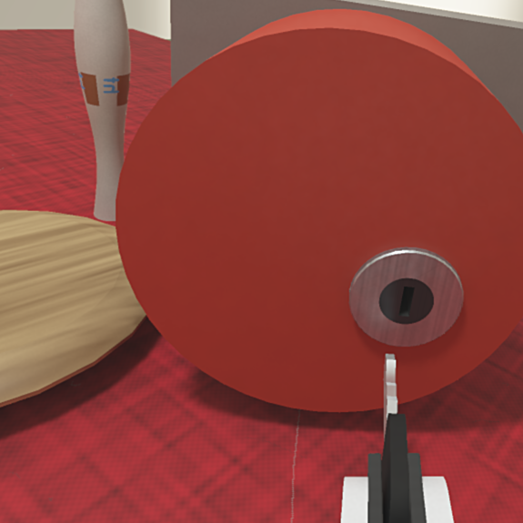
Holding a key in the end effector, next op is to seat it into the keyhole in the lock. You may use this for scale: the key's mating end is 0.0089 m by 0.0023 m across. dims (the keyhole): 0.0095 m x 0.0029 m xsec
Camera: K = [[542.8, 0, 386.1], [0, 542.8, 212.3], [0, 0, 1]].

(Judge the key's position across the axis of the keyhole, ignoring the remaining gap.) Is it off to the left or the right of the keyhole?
left
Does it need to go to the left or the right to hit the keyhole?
right
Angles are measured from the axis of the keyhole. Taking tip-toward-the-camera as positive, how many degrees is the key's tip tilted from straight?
-2 degrees
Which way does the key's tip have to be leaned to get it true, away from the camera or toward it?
Toward
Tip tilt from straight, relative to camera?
2° away from the camera.
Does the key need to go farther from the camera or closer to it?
Closer to the camera, by 12.6 mm.
